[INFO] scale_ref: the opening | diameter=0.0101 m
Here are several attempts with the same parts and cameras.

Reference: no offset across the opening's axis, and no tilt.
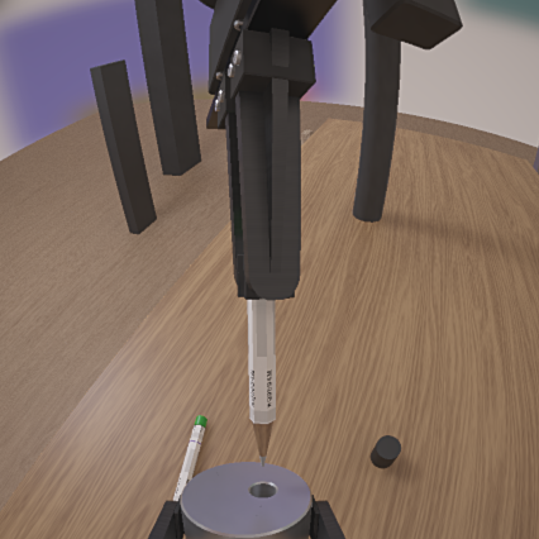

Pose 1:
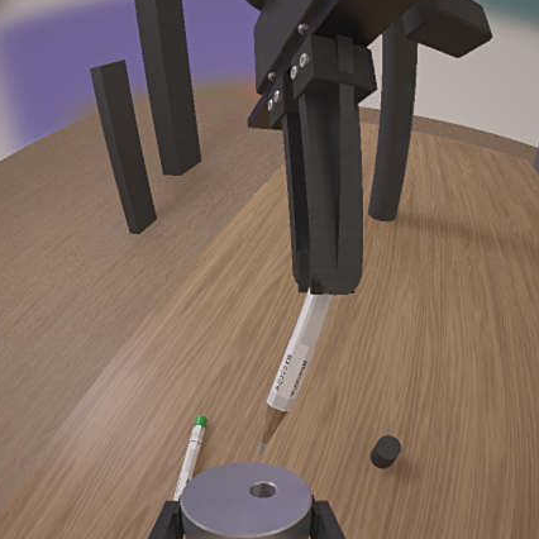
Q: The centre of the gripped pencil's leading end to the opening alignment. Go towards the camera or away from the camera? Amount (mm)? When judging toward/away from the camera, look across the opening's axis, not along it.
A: 0.4 mm away
